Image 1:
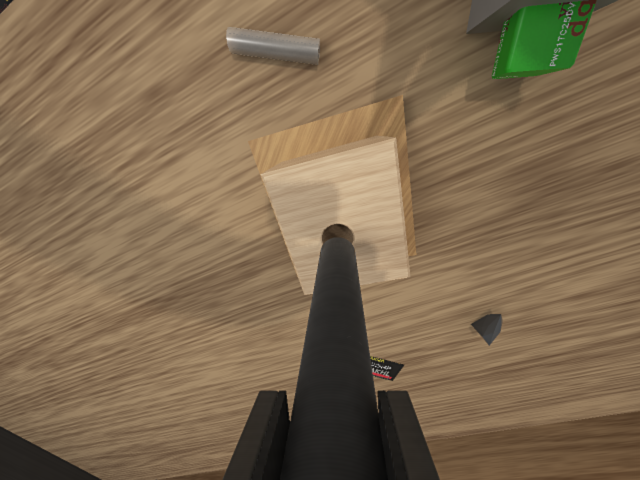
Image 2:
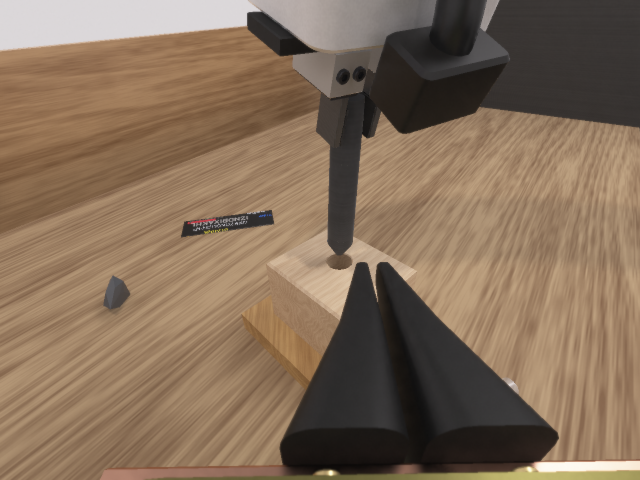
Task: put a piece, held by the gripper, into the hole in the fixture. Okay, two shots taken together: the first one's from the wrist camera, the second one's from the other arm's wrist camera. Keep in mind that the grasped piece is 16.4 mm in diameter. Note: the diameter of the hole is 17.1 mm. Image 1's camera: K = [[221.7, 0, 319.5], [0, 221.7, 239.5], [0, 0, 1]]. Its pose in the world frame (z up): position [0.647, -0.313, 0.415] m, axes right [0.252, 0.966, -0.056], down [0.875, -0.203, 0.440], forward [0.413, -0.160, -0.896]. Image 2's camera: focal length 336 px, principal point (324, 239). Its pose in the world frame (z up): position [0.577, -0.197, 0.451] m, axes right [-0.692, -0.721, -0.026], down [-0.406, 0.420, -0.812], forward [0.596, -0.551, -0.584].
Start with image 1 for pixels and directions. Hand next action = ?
Tilt the piece's rear end 3° away from the camera, pivoting on its tip. Then slide it straight in.

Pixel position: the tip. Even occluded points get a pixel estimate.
(337, 244)

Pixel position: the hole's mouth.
(337, 239)

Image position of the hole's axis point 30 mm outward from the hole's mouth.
(338, 270)

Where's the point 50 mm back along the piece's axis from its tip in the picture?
(336, 312)

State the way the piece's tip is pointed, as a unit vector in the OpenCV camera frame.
[0.08, -0.40, 0.91]

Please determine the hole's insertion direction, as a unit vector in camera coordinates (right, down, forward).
[0.06, -0.44, 0.90]

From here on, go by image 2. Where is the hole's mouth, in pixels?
(339, 260)

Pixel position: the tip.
(339, 253)

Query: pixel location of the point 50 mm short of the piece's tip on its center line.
(343, 185)

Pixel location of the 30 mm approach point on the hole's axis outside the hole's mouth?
(339, 223)

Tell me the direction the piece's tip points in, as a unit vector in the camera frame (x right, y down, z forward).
[-0.02, 0.80, 0.60]

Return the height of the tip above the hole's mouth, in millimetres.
6.3 mm

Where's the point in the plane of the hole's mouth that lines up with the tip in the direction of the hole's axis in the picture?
(339, 260)

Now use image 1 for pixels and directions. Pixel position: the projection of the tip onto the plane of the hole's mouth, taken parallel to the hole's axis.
(337, 239)

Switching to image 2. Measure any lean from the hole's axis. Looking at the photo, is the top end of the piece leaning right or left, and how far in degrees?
Right, 3°

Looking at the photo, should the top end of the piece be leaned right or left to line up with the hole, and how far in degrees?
Left, 3°
